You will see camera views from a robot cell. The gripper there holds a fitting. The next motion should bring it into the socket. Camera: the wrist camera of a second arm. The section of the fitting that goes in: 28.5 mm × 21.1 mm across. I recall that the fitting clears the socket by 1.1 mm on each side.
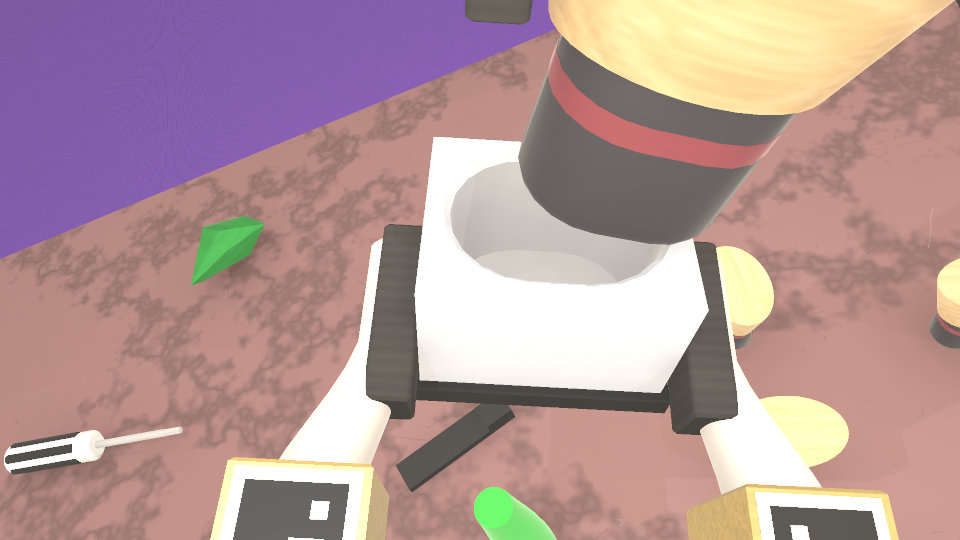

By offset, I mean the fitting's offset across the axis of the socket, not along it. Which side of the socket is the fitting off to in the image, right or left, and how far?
Right, 6.6 mm

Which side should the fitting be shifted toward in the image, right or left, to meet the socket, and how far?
Left, 6.6 mm

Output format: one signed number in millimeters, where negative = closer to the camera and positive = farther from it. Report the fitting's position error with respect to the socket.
3.7

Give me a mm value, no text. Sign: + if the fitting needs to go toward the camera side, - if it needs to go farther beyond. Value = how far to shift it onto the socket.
3.7

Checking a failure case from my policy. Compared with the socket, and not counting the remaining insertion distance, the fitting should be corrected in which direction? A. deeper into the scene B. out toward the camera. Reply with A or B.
B

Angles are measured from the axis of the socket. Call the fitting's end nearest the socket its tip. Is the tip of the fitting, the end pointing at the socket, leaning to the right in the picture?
No

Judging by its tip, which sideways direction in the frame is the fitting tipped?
Left
